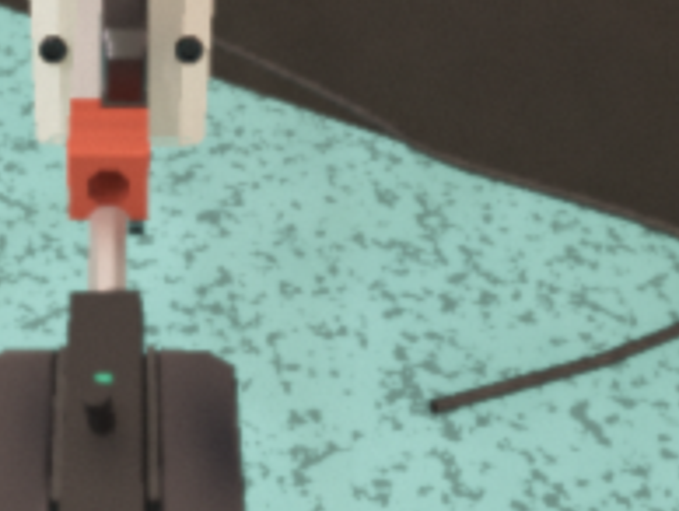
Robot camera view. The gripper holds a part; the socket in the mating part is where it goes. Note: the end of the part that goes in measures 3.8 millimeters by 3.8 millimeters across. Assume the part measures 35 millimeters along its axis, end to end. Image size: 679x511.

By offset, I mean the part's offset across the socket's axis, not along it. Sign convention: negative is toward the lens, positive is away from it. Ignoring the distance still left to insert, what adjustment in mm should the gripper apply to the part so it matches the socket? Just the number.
-3.1
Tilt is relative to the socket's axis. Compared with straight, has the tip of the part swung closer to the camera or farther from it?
closer
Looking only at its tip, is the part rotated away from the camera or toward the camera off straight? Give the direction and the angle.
Toward the camera, 19°
